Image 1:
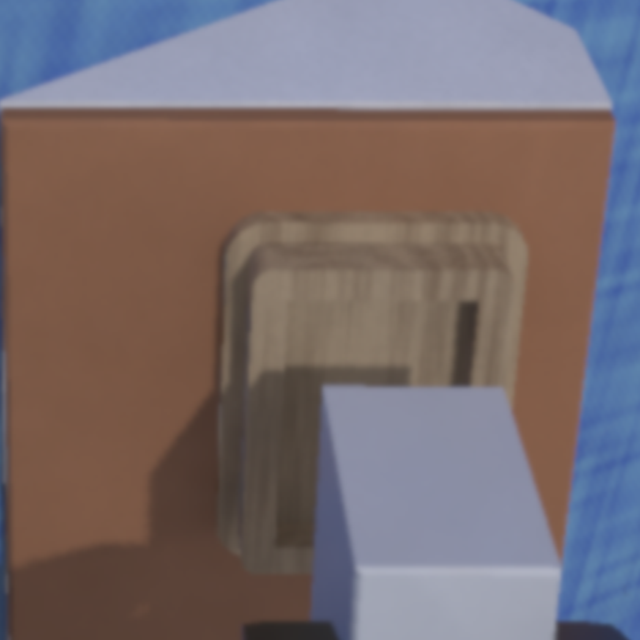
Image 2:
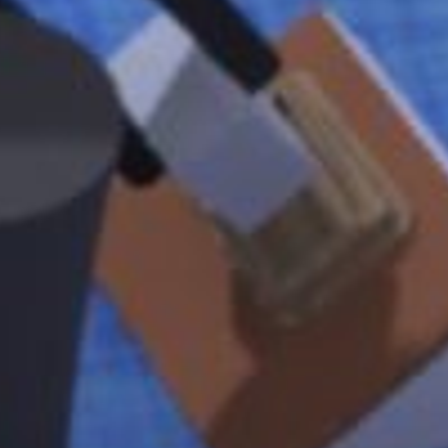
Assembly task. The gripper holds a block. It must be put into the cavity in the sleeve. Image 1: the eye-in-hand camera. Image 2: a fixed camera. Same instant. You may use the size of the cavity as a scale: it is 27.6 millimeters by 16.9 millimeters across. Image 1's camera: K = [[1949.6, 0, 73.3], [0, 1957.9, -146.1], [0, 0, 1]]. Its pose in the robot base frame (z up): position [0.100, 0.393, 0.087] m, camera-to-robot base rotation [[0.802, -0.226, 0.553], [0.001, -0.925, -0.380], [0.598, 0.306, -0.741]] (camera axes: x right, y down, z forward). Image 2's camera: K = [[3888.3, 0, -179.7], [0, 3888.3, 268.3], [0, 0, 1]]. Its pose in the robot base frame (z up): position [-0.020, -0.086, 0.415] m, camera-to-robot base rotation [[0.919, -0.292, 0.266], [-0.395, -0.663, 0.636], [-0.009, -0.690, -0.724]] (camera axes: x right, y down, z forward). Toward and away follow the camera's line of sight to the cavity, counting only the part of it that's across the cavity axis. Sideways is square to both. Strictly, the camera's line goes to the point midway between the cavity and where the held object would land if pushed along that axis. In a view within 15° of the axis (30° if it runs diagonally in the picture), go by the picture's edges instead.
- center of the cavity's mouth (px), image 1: (374, 428)
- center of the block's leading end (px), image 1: (403, 510)
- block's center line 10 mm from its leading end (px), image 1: (421, 593)
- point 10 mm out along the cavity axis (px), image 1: (390, 504)
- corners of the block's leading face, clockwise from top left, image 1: (322, 383), (502, 384), (479, 631), (309, 630)
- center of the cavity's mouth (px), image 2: (279, 186)
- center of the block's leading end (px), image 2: (246, 150)
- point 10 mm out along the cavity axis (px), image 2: (248, 160)
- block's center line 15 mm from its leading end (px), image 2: (196, 109)
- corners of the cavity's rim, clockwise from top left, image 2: (197, 164), (278, 93), (363, 208), (279, 280)
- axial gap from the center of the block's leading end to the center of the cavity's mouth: 11.5 mm
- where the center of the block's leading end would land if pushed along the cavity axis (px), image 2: (281, 180)
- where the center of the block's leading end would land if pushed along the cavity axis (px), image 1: (383, 423)
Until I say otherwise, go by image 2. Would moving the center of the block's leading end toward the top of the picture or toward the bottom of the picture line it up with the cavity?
down
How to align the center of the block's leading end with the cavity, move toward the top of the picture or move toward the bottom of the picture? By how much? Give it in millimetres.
1.0 mm down
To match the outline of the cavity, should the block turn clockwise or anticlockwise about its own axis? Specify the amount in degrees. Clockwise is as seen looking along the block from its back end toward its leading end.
0 deg
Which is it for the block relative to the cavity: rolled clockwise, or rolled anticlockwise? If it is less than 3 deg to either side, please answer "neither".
neither
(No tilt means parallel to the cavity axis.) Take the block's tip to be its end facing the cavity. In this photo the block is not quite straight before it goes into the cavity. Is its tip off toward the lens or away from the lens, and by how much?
Toward the lens, 2°
